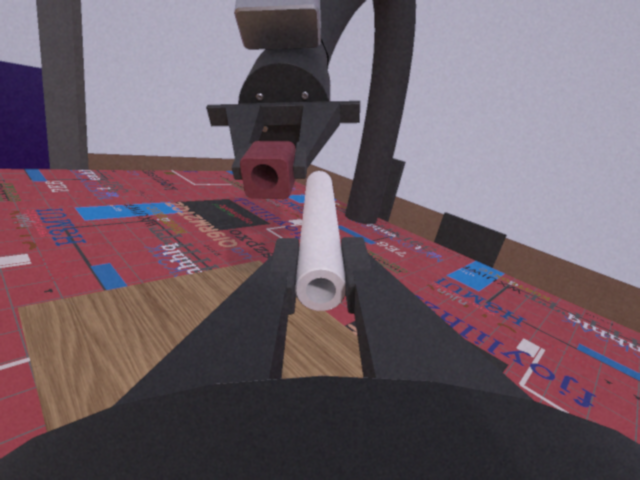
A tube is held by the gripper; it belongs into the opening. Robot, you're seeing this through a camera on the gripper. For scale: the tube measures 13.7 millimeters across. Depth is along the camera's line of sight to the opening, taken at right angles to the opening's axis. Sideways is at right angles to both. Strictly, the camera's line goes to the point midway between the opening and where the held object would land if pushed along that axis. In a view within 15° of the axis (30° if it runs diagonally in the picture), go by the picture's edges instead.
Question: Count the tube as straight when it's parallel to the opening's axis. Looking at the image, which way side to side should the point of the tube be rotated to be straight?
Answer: Right
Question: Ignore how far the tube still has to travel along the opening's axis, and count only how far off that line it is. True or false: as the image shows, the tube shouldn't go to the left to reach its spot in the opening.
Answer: False
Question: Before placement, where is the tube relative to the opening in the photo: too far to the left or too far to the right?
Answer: It's too far to the right.
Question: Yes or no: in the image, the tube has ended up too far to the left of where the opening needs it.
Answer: No
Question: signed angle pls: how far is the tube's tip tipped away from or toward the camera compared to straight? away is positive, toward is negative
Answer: +12°
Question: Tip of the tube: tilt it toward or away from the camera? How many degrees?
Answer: Toward, 12°
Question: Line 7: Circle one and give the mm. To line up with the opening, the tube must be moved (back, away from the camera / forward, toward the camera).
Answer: Back, away from the camera, 12 mm
